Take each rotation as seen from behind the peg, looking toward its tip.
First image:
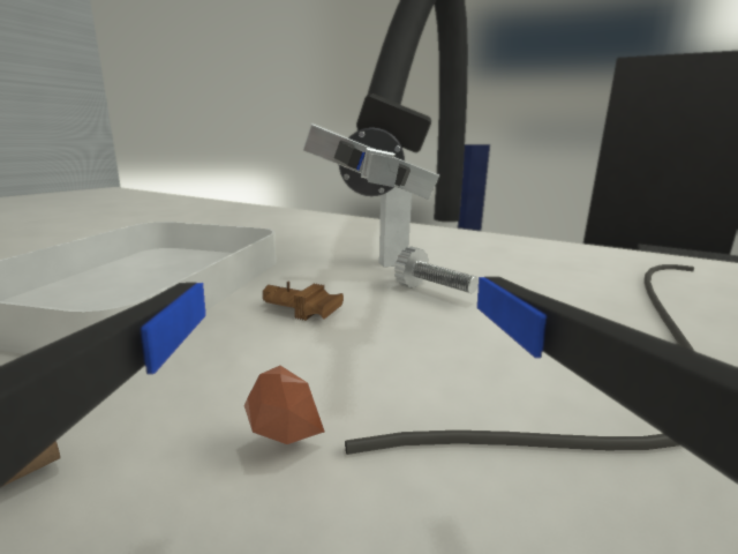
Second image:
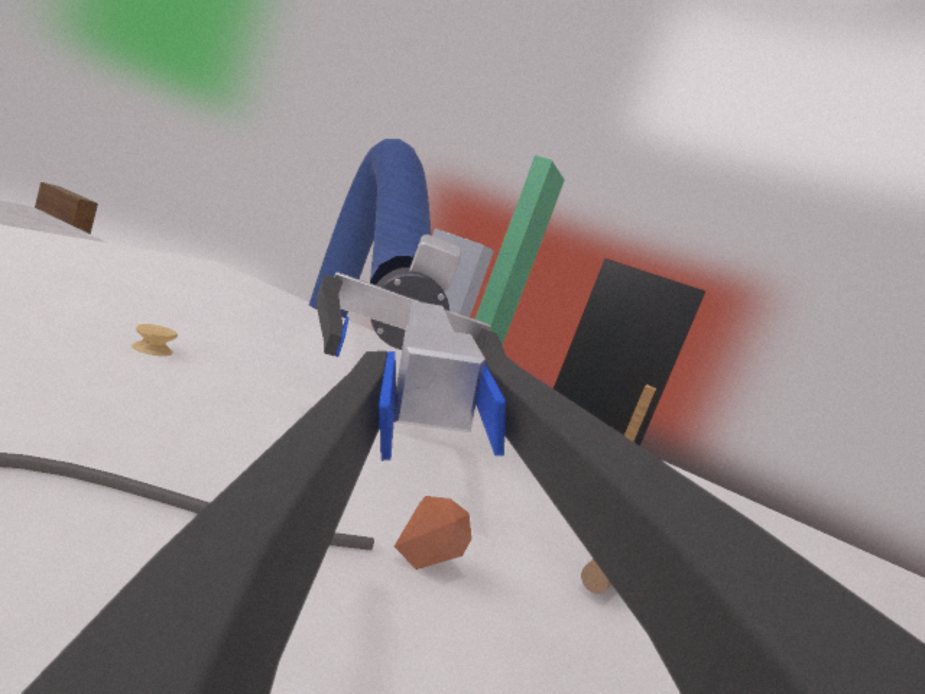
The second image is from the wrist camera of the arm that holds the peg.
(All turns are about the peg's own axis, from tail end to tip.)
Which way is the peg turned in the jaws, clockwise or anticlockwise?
Clockwise

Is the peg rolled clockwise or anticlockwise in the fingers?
Clockwise
